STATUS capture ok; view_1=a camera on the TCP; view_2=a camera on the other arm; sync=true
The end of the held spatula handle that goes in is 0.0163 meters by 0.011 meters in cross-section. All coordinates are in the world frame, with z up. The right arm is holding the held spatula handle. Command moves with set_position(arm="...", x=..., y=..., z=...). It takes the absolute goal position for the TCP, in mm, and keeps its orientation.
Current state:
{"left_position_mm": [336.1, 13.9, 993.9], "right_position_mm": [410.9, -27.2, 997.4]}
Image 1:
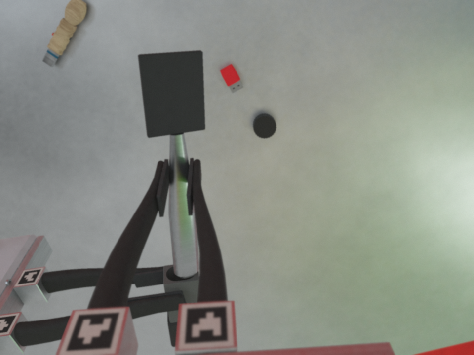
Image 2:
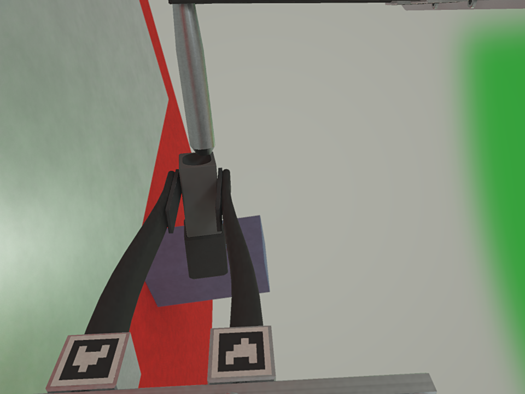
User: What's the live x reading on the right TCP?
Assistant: 410.9
